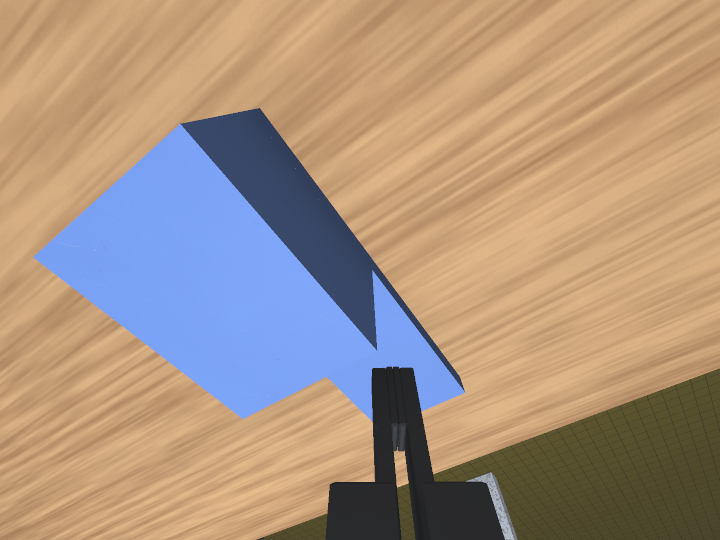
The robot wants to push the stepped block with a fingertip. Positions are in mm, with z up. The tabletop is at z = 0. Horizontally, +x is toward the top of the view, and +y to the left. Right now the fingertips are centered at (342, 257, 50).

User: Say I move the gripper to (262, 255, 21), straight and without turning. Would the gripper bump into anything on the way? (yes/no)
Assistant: no

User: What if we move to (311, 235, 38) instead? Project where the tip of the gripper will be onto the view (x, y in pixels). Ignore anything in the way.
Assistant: (436, 409)

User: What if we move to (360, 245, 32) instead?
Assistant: (420, 309)

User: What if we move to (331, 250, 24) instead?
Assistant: (401, 351)

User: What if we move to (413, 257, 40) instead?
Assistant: (400, 172)

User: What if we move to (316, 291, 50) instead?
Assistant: (302, 426)
